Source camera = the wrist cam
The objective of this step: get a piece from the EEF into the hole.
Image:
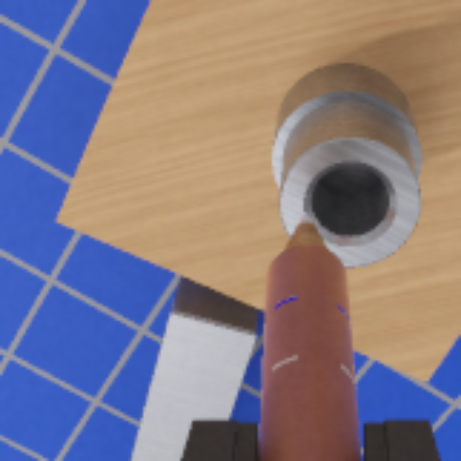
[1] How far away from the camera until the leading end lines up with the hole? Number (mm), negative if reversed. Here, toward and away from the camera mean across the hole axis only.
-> -0.7
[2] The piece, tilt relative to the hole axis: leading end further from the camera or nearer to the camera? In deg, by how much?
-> Nearer, 4 deg
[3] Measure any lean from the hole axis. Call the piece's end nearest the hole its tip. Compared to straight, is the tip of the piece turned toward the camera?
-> Yes
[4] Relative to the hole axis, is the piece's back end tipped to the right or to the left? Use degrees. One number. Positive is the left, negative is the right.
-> -1
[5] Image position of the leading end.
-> (305, 217)
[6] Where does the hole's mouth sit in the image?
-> (350, 204)
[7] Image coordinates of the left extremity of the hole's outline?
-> (311, 205)
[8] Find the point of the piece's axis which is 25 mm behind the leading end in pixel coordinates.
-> (306, 292)
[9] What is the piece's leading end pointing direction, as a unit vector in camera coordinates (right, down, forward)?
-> [-0.02, -0.62, 0.78]
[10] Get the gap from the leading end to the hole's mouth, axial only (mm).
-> 3.3 mm
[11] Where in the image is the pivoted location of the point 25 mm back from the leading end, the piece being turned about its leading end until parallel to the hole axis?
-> (303, 283)
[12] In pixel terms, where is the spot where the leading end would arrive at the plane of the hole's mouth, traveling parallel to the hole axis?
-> (305, 209)
